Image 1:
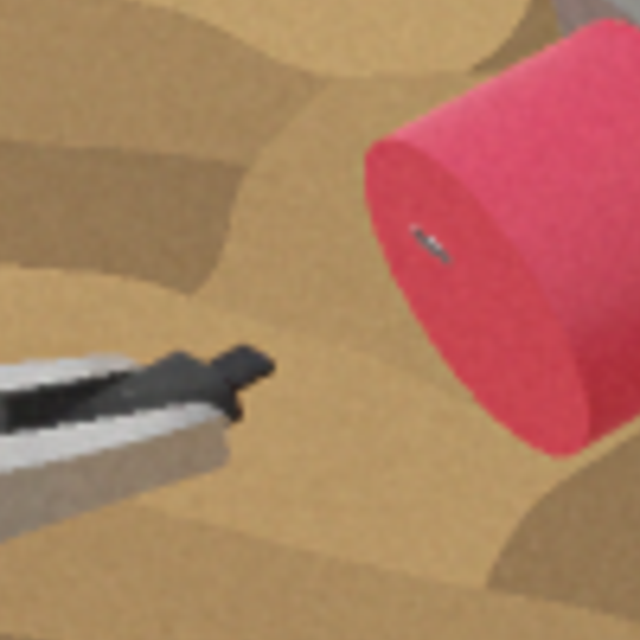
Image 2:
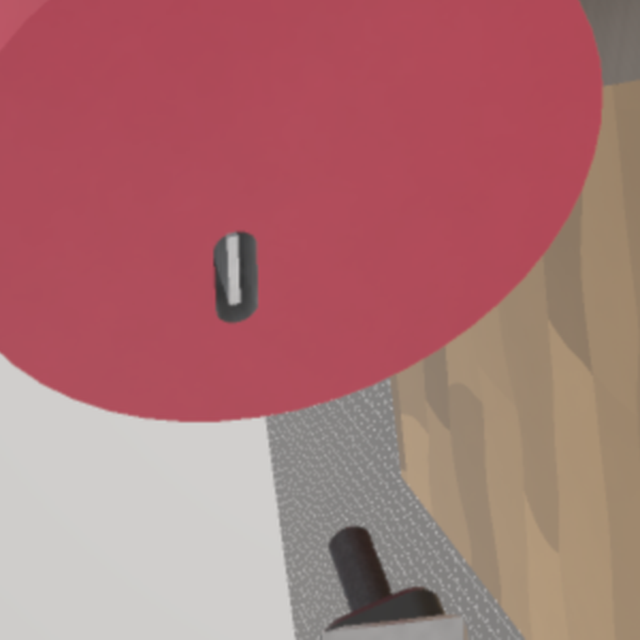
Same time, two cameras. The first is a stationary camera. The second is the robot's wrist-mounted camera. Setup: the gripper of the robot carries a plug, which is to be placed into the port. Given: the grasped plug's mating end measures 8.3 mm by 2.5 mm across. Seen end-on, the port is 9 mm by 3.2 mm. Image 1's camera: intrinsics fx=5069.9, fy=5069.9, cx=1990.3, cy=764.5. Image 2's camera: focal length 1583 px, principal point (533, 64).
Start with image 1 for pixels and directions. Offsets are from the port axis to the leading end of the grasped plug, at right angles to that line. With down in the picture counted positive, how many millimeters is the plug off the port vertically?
1.5 mm
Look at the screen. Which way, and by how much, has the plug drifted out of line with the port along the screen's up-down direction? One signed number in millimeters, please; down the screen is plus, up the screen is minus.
+1.5 mm
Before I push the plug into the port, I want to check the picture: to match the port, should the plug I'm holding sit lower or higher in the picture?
higher
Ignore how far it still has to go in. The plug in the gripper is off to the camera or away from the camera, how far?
To the camera, 0.6 mm.
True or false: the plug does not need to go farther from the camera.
False
